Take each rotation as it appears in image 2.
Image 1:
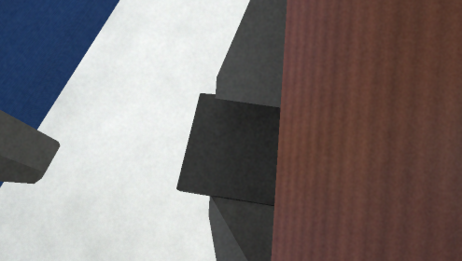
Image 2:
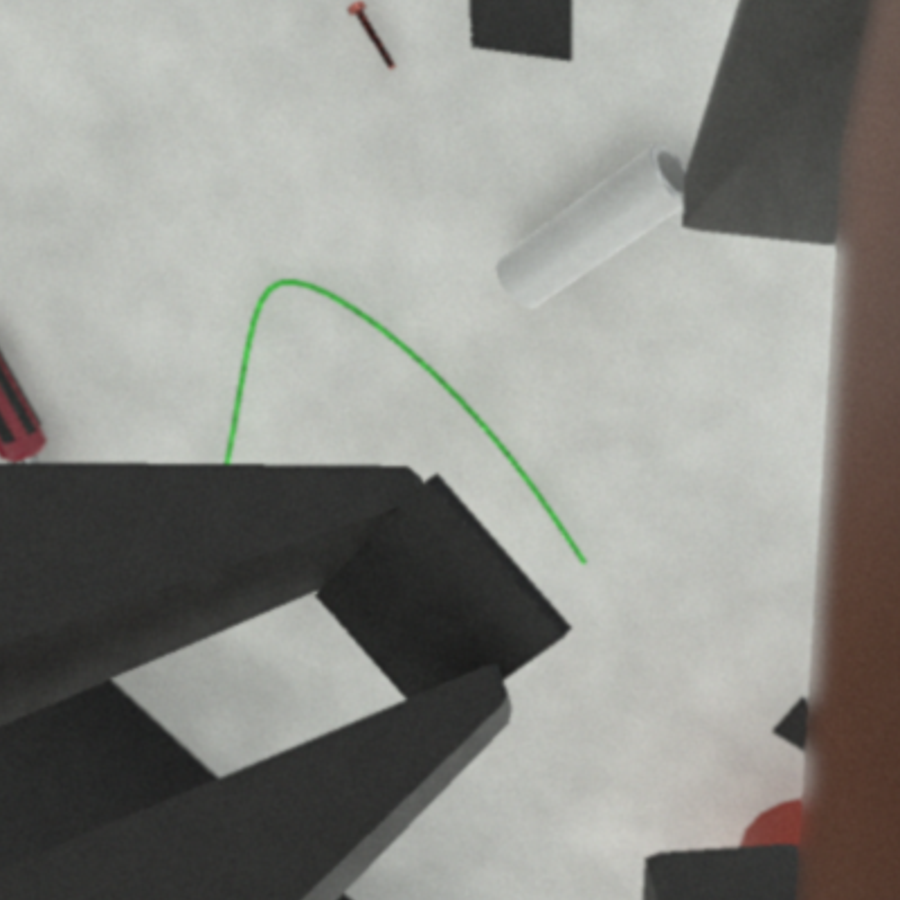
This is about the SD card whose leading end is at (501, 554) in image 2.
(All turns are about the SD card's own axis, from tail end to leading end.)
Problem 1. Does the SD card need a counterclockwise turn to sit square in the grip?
no

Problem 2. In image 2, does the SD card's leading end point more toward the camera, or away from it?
toward
